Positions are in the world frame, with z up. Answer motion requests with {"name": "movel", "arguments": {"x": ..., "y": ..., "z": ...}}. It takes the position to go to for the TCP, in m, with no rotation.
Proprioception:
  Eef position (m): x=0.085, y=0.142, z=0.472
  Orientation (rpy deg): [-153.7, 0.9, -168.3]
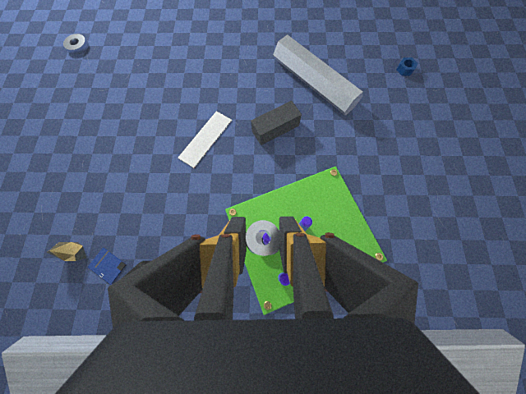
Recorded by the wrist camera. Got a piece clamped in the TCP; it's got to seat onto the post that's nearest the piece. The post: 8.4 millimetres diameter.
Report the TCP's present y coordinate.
0.142
